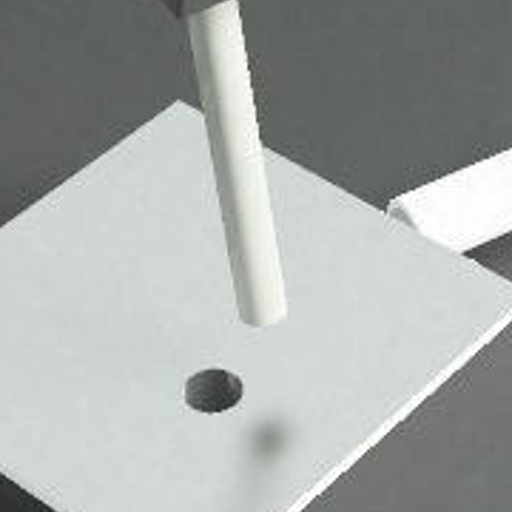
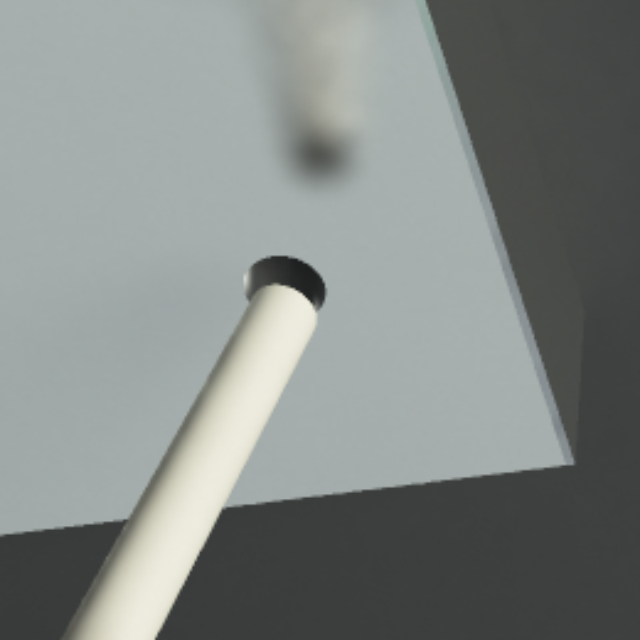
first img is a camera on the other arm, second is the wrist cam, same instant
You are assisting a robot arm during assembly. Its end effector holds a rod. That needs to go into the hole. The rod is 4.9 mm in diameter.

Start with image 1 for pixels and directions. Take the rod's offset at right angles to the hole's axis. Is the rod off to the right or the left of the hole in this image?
The right
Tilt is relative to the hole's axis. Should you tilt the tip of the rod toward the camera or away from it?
away
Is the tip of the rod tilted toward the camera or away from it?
toward
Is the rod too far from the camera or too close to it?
Too far from the camera, by 1.3 mm.
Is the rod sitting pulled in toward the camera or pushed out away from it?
Pushed out away from the camera, 1.3 mm.
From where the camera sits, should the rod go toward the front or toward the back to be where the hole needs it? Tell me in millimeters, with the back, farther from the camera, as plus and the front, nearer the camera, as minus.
-1.3 mm
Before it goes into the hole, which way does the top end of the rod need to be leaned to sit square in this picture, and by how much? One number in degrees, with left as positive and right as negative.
-5°
